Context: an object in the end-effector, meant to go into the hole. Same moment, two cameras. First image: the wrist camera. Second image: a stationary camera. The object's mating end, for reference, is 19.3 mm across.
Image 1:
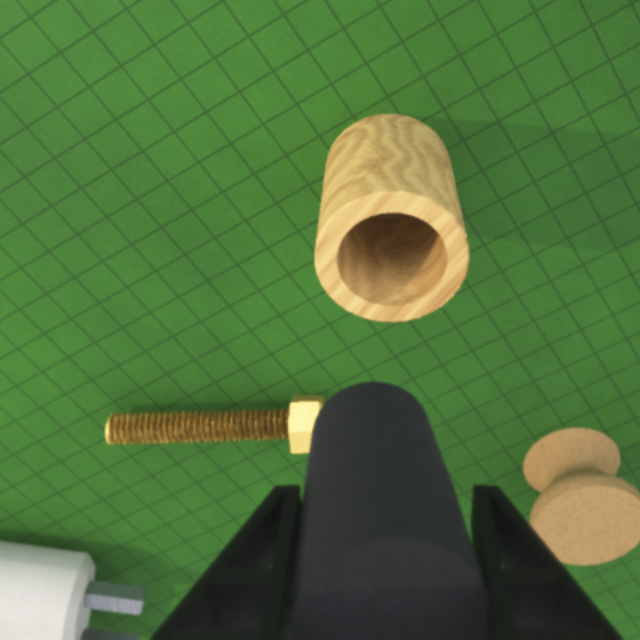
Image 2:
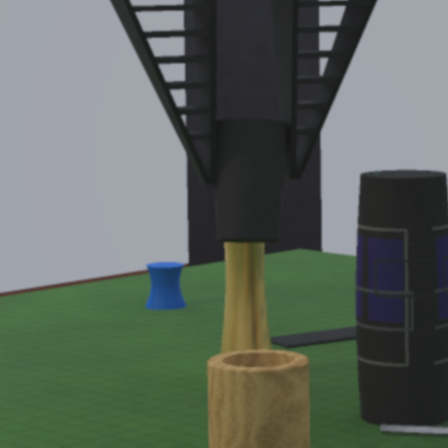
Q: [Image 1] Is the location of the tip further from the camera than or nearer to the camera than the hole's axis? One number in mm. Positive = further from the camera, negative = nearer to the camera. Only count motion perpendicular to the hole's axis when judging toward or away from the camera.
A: 6.8
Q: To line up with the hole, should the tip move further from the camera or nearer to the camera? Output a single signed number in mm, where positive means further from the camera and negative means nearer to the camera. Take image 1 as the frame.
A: -6.8
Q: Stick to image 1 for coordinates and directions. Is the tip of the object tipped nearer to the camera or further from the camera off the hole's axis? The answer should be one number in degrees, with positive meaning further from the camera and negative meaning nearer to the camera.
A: 11.5
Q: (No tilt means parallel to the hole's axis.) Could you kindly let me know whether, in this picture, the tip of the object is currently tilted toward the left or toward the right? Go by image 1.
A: The tip is tilted toward the left.
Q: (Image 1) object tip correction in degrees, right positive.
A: 4.1
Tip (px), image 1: [371, 434]
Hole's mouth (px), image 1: [392, 260]
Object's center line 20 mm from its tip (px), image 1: [382, 537]
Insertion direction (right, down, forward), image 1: [-0.02, -0.43, 0.90]
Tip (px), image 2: [248, 240]
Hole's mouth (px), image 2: [258, 359]
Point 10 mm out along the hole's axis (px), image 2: [257, 323]
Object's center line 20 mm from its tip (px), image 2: [248, 167]
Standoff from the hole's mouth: 34.3 mm
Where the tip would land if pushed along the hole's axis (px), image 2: [250, 365]
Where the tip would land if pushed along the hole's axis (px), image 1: [371, 292]
